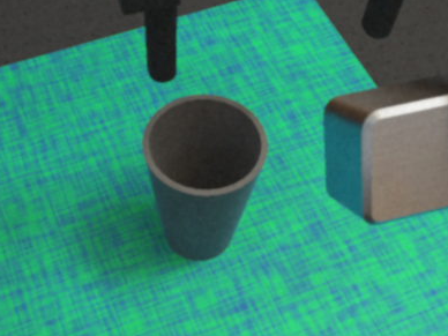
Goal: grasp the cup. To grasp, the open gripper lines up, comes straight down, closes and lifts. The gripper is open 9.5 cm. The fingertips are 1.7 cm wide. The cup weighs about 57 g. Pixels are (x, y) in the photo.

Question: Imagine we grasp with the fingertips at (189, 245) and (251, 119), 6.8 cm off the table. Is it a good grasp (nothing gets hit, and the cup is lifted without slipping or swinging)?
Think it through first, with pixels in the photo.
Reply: Way in: clear.
The fingers overlap it by 2.6 cm from their tips.
Width at the pads: 6.3 cm
Once gripped, the pads press on it about 10° from head-on.
Weight: about 57 g
Center of mass: (201, 193), 1.2 cm horizontally from the middle of where it's gripped
The pads can hold that.
Answer: Yes
